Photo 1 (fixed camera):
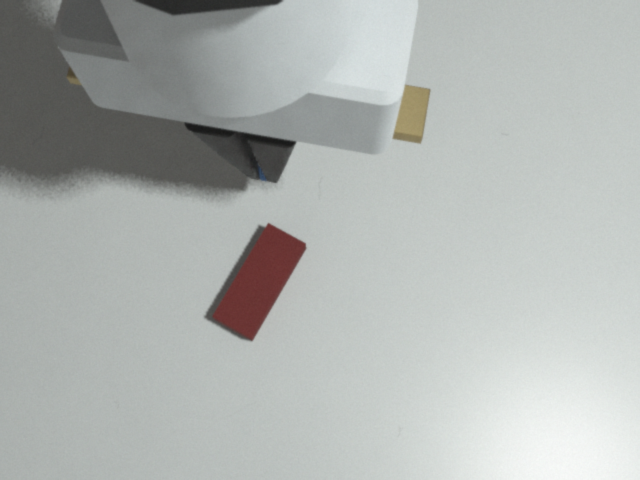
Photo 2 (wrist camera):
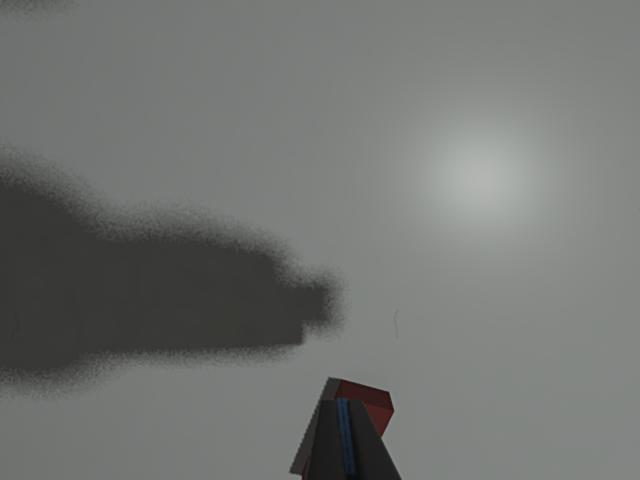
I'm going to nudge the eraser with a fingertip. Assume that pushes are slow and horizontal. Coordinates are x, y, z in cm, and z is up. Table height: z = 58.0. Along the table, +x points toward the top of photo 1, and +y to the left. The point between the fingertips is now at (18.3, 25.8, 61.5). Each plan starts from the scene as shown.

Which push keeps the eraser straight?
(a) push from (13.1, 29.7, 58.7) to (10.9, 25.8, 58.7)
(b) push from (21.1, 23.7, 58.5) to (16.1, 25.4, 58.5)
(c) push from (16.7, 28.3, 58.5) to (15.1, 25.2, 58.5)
(b)
